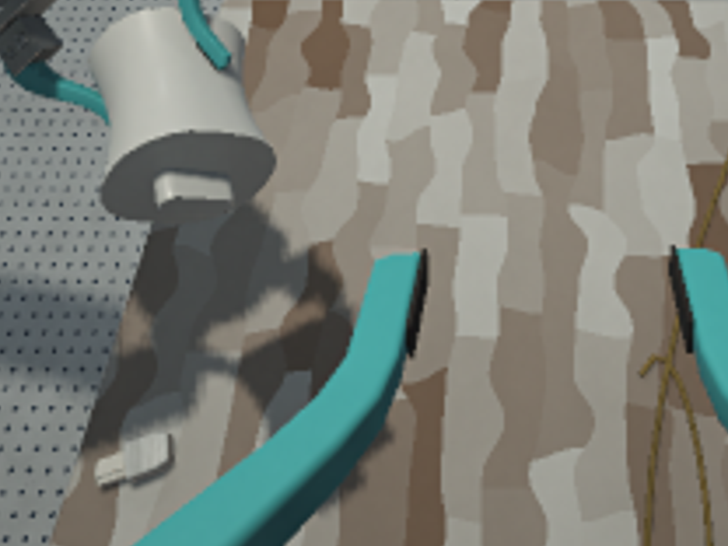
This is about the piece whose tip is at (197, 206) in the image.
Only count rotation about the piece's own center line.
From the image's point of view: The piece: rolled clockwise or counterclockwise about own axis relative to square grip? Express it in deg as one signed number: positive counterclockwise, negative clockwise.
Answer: 11
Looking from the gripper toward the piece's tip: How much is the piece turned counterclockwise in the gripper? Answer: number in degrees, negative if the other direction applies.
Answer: -11
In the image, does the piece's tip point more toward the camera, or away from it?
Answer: toward
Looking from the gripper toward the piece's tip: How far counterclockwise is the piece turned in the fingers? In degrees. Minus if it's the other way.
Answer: -11
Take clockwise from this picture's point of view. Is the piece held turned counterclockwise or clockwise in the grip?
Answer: counterclockwise
